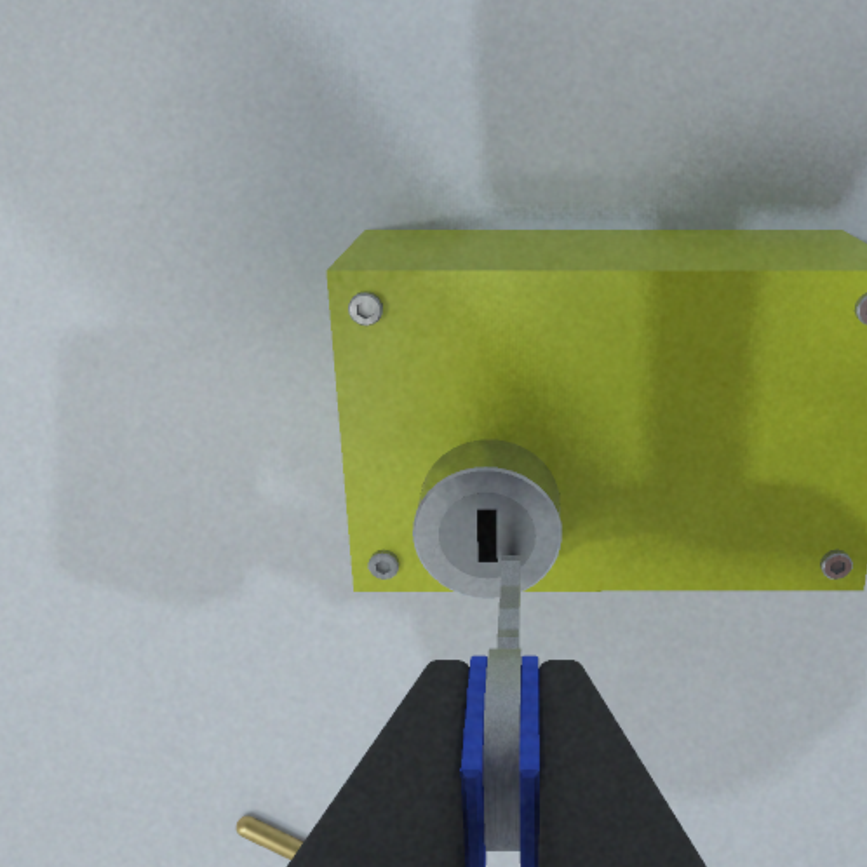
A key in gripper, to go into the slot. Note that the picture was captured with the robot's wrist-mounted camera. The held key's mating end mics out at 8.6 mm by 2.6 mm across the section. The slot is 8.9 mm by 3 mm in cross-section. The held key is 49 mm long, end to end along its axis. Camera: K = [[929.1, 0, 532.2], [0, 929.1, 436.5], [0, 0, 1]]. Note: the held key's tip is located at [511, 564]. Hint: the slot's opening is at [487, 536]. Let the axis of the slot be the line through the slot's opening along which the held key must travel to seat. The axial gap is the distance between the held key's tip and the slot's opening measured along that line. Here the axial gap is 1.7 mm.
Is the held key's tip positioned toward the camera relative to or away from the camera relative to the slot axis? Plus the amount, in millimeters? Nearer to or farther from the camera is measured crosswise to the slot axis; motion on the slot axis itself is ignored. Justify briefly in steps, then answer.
Tip at [511, 564], slot at [487, 536]
Gap along the axis ≈ 1.7 mm
Pushed straight in, it lands at [511, 559]
Its miss has a component of 21.6 px away from the camera
Scale that way ≈ 5.84 px/mm
Offset = 21.6 / 5.84 = 3.7 mm
=> Away, 3.7 mm
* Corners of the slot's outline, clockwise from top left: [476, 509], [496, 509], [497, 562], [478, 562]
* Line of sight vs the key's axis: 30°
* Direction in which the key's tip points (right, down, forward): [0.00, -0.38, 0.93]
